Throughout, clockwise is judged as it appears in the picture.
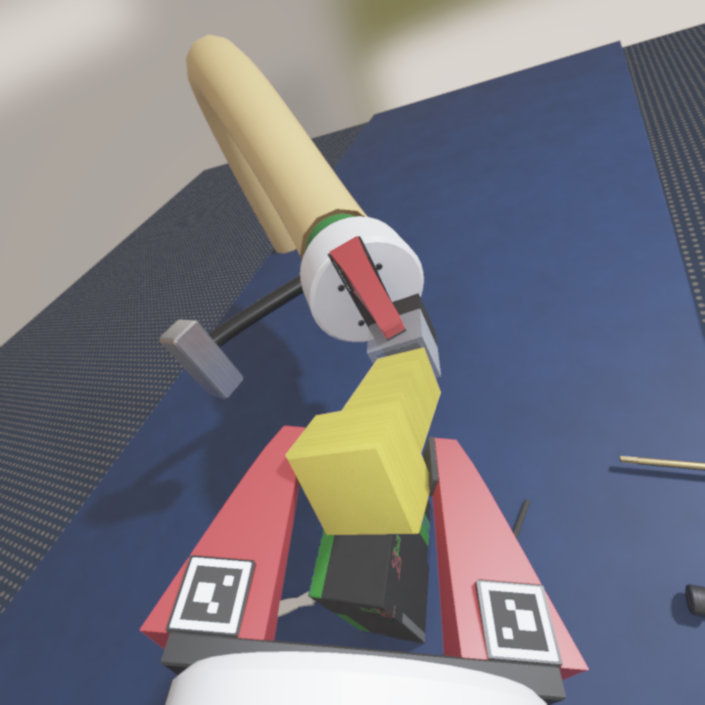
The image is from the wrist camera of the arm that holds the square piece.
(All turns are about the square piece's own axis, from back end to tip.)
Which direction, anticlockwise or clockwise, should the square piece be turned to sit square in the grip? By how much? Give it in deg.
28 degrees clockwise
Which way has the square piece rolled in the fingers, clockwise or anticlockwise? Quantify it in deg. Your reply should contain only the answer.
28 degrees anticlockwise
